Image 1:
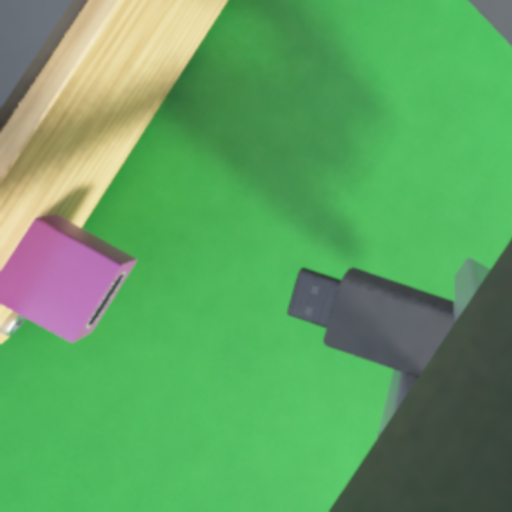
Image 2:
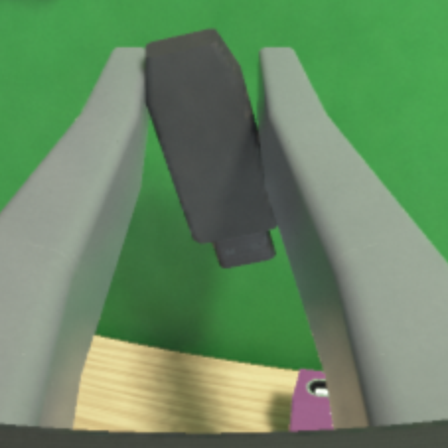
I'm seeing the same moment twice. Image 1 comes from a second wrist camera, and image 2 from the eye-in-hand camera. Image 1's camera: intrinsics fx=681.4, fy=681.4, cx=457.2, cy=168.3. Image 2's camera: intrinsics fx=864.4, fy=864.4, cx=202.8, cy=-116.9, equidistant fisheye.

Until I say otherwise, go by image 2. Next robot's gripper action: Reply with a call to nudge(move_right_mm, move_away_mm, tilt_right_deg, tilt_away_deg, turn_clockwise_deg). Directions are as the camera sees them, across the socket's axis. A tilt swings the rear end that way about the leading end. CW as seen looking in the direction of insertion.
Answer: nudge(14.7, -2.4, 13, 8, 15)
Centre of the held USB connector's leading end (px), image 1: (294, 290)
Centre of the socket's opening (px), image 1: (106, 299)
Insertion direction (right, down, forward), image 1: [-0.85, -0.52, -0.11]
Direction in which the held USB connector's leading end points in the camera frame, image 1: [-0.95, -0.32, 0.03]
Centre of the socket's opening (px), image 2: (338, 389)
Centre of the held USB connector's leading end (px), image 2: (248, 259)
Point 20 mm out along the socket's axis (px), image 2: (349, 293)
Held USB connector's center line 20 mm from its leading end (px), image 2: (214, 152)
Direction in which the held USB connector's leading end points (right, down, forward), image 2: [0.25, 0.92, 0.30]
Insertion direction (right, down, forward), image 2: [0.00, 0.98, 0.21]
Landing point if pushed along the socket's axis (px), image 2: (244, 374)
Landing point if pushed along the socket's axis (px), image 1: (160, 214)
